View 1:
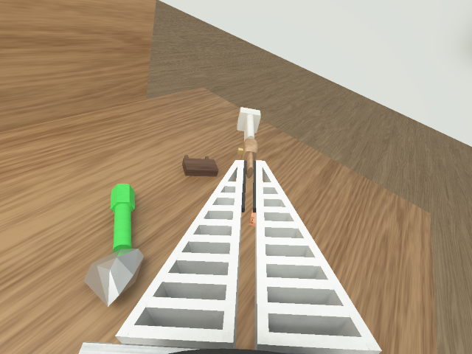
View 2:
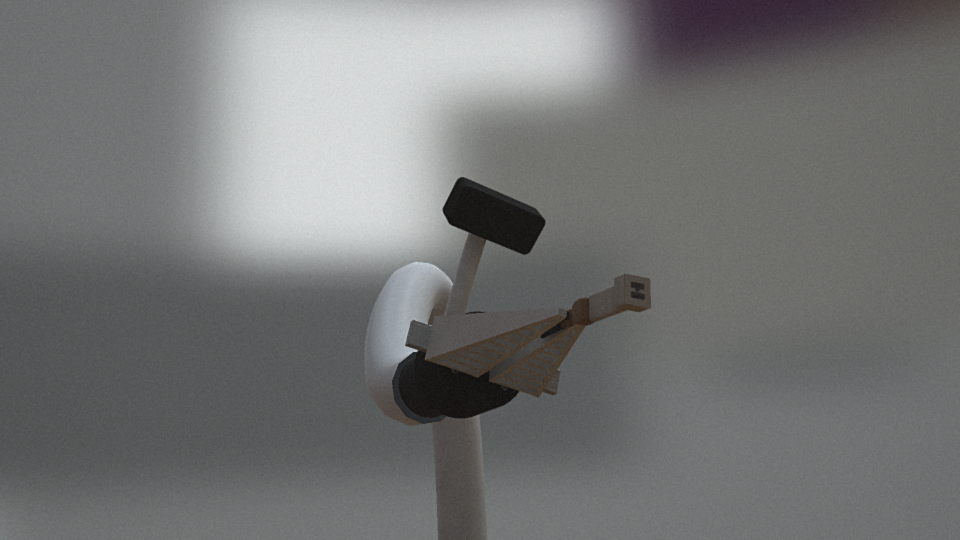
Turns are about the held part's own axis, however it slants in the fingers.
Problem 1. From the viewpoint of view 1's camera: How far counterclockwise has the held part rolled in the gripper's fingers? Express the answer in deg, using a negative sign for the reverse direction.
-11

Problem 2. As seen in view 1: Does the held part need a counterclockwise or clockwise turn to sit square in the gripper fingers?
Counterclockwise
